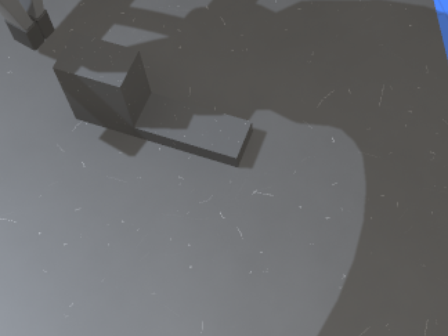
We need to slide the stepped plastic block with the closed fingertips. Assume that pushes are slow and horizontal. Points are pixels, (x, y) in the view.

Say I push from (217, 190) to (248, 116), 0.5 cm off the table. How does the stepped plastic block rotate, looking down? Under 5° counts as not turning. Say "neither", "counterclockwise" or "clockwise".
counterclockwise
